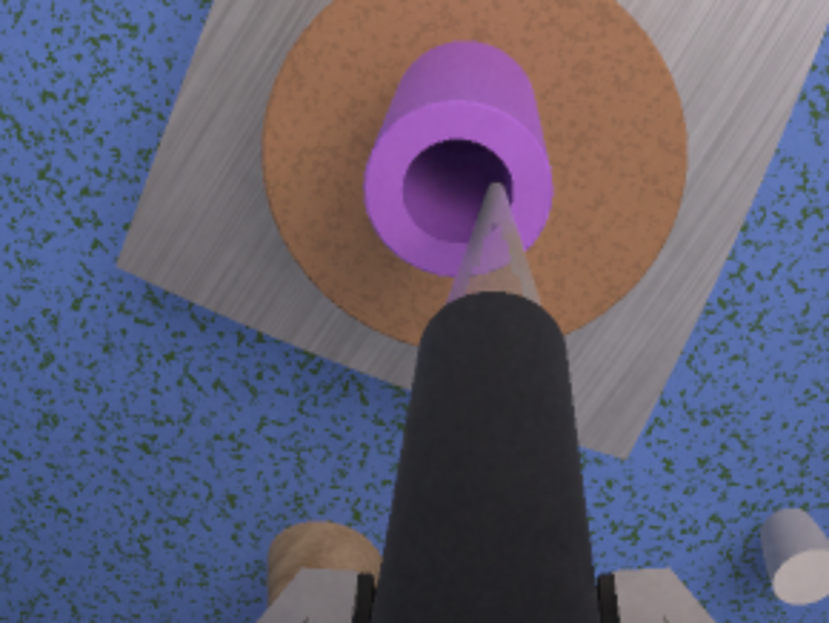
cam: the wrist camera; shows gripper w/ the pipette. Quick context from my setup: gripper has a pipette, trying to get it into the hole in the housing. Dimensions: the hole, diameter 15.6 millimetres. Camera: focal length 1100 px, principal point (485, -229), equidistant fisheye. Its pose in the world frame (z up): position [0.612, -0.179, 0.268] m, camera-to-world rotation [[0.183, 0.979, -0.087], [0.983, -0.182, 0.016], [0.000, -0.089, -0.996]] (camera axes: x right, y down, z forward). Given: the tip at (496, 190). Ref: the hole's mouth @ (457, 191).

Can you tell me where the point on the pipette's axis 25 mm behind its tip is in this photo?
(494, 255)
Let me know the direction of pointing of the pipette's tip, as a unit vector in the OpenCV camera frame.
[0.02, 0.07, 1.00]
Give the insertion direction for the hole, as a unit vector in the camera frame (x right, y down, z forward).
[0.00, 0.09, 1.00]
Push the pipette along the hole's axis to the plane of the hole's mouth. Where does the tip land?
(496, 185)
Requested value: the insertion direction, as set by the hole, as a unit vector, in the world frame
[0.00, 0.00, -1.00]
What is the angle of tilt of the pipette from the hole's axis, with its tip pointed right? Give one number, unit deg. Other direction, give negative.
1
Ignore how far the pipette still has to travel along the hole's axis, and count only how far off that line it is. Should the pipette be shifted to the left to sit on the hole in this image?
Yes
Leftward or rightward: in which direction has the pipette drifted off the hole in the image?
Rightward
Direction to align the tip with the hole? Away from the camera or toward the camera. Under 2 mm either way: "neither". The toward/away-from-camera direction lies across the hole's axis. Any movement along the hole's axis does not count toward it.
neither
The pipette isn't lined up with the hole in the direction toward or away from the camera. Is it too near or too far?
Too near
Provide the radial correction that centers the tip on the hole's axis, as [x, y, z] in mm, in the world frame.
[0.0, -5.4, 0.0]
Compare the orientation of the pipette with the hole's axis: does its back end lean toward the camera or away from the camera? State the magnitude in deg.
1° away
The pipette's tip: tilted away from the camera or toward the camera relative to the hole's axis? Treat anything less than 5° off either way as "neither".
neither
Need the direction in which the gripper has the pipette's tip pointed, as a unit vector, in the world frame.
[-0.02, 0.02, -1.00]
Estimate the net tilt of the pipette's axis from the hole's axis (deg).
2
